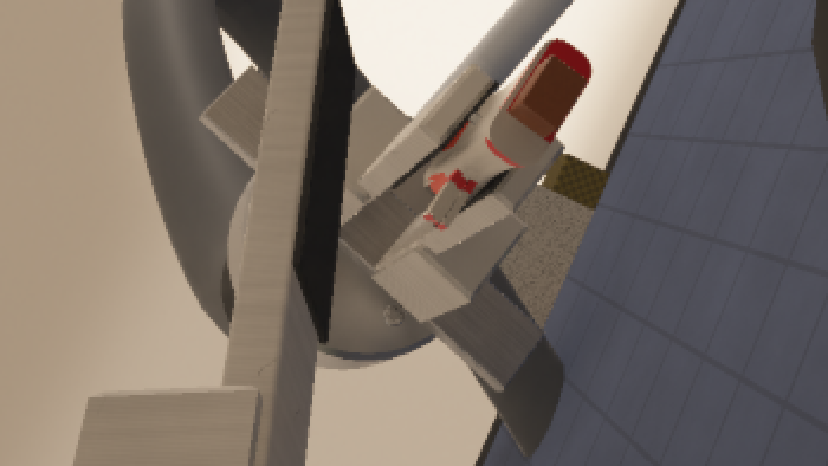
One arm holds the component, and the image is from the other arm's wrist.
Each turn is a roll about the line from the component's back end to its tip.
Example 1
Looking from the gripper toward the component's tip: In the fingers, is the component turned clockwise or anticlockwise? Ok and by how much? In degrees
Clockwise, 7°
